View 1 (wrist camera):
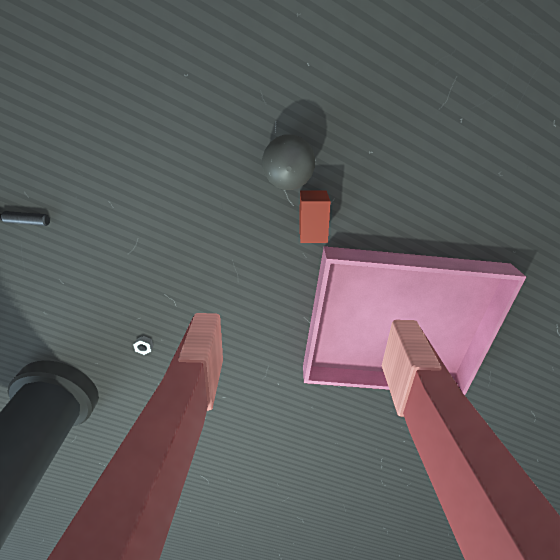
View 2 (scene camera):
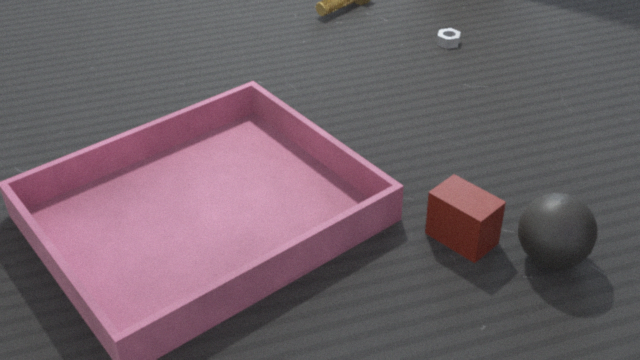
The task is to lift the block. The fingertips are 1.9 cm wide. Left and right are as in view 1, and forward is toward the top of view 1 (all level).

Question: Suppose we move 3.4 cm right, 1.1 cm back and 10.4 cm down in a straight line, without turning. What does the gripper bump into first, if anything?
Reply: Nothing
